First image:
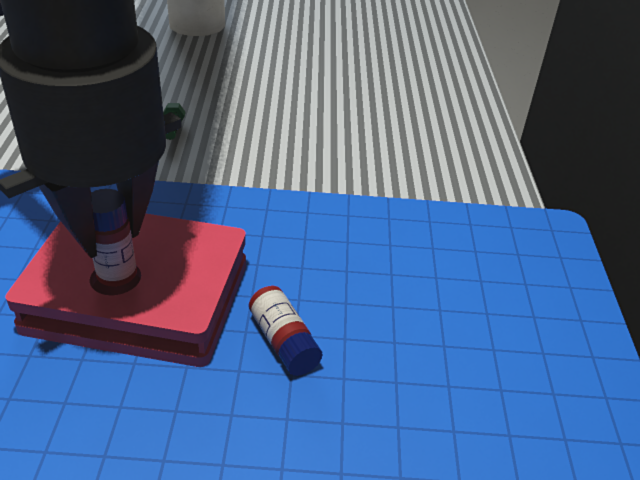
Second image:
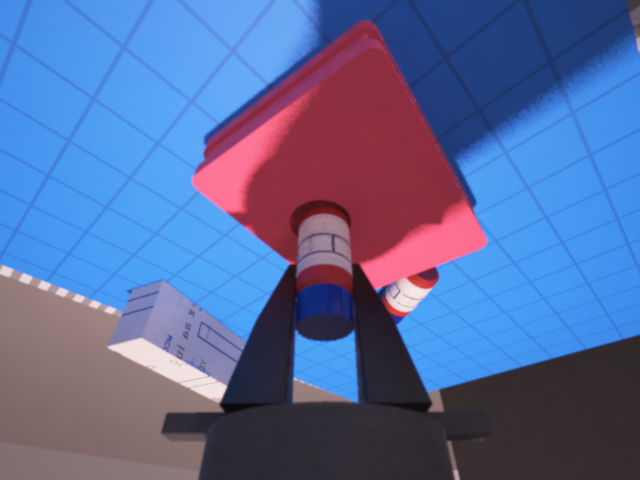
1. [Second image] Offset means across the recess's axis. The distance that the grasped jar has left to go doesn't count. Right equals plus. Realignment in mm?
-2 mm
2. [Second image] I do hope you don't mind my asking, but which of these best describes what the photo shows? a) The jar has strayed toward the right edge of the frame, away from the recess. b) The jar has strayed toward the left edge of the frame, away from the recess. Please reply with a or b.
a
